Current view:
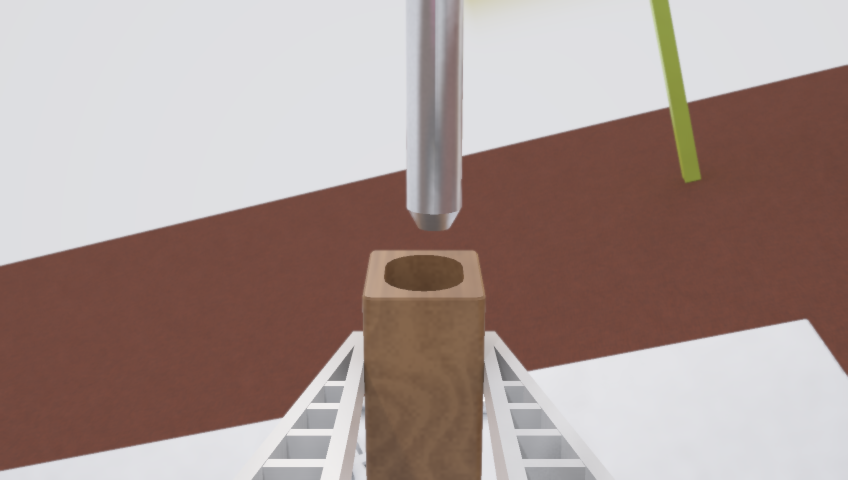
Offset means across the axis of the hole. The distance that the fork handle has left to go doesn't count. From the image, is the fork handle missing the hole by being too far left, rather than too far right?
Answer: No
